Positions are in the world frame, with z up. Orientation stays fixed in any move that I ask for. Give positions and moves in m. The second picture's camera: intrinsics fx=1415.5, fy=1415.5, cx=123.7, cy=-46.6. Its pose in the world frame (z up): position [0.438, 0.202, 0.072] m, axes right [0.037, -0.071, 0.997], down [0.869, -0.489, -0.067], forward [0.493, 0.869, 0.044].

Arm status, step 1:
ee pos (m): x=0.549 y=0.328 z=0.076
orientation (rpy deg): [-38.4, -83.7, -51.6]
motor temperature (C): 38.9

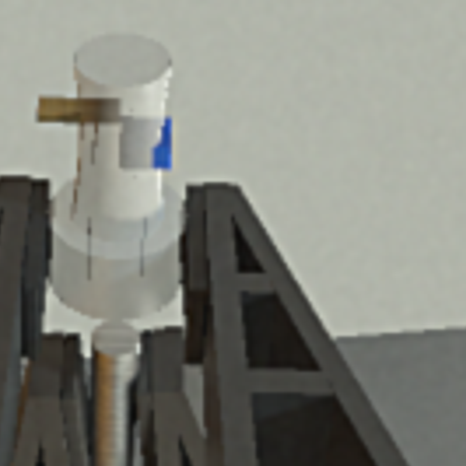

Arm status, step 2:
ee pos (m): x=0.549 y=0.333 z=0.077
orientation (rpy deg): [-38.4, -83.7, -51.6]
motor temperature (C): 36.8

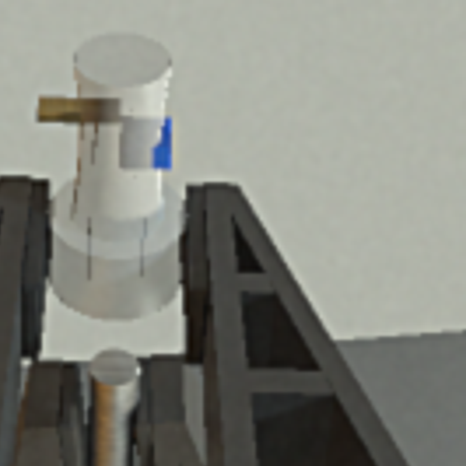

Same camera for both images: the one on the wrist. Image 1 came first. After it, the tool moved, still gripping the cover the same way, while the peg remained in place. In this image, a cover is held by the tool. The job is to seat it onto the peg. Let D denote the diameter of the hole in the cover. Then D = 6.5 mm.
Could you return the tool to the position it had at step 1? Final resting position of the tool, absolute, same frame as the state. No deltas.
x=0.549 y=0.328 z=0.076
